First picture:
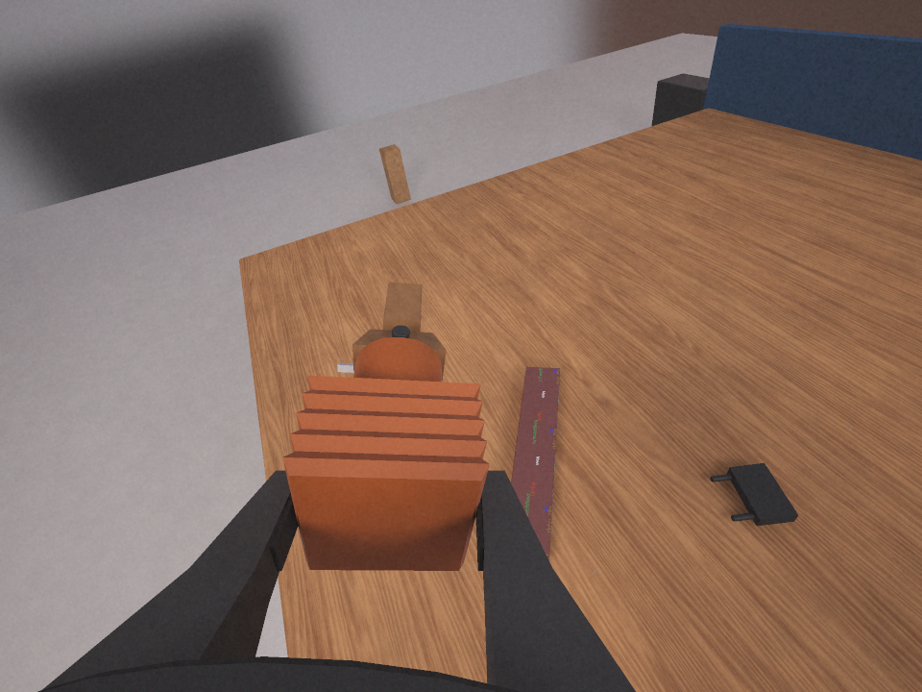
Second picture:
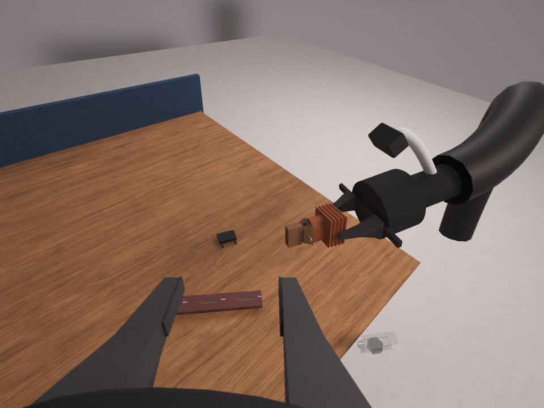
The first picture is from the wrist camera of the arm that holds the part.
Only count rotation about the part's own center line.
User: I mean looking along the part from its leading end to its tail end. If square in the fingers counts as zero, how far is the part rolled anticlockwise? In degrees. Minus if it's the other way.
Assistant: +6.4
